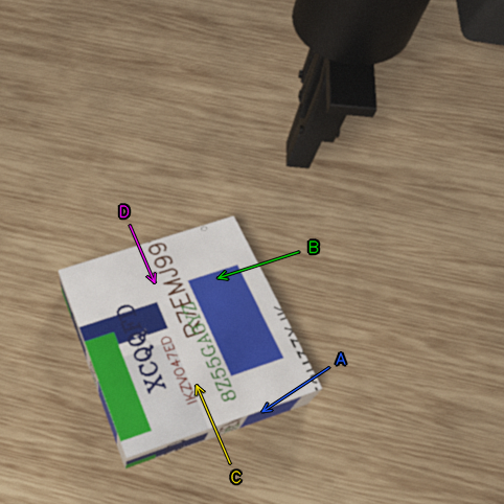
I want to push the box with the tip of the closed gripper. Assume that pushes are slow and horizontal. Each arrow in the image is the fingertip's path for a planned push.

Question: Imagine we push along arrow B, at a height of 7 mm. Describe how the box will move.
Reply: It slides, and turns counterclockwise by about 10° (seen from above).

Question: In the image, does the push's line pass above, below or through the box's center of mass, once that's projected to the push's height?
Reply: Above it

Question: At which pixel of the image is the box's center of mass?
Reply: [182, 336]

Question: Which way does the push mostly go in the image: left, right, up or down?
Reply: left

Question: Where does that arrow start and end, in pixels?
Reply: From [298, 252] to [218, 277]
